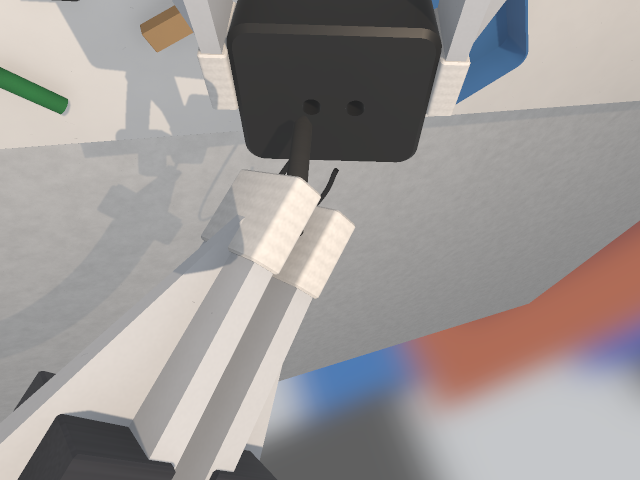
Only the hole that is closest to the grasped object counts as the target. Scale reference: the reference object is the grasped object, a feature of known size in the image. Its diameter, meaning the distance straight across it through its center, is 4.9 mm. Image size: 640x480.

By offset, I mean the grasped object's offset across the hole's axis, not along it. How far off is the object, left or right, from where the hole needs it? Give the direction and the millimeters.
1.8 mm left
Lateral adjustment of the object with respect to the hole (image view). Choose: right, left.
Right
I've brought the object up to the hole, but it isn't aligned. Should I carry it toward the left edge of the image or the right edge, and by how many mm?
The right edge, 1.8 mm
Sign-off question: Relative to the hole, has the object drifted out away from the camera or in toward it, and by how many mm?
In toward the camera, 2.8 mm
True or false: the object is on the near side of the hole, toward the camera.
True
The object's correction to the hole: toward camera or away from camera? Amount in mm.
Away from camera, 2.8 mm.
